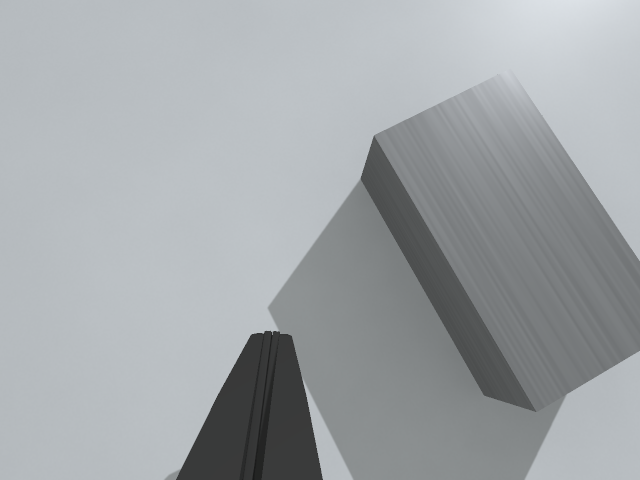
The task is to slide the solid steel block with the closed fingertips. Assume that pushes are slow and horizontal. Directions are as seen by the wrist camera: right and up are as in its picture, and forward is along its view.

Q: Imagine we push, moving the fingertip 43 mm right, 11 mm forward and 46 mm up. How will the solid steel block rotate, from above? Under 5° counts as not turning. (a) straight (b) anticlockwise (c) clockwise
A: c

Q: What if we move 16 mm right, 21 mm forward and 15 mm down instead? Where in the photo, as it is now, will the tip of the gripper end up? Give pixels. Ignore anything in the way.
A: (336, 385)

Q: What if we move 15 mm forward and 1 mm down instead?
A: (278, 337)
